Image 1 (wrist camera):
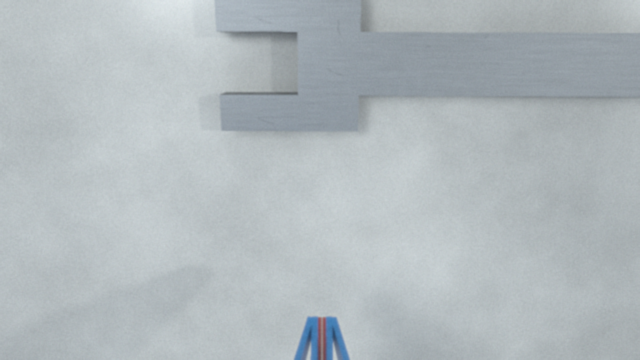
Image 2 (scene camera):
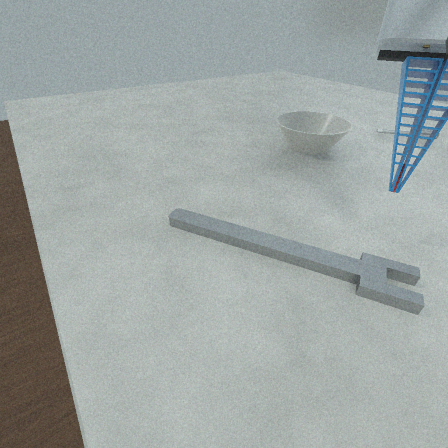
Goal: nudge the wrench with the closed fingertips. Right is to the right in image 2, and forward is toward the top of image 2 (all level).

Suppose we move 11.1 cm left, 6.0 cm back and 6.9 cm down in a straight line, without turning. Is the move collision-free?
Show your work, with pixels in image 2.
Path of the gripper's tip: (393, 191) to (279, 286)
Height above the table: 5.6 cm to -1.3 cm
After 9.1 cm, a finger hits the wrench at (324, 251).
Answer: No.
